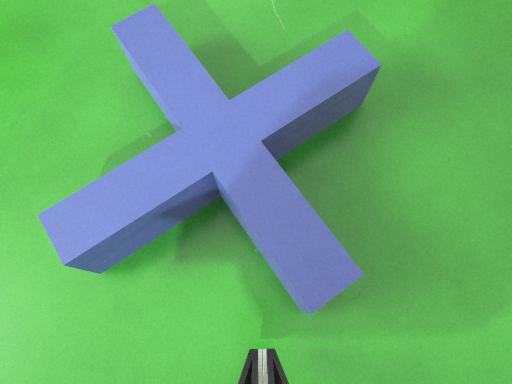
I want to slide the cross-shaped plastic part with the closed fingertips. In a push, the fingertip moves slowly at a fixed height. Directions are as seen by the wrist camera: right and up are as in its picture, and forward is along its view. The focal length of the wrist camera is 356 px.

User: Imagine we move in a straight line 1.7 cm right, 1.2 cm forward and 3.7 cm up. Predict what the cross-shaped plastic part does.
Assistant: It slides, and turns counterclockwise by about 15° (seen from above).

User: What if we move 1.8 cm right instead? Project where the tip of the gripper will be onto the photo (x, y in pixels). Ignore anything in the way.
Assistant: (316, 357)
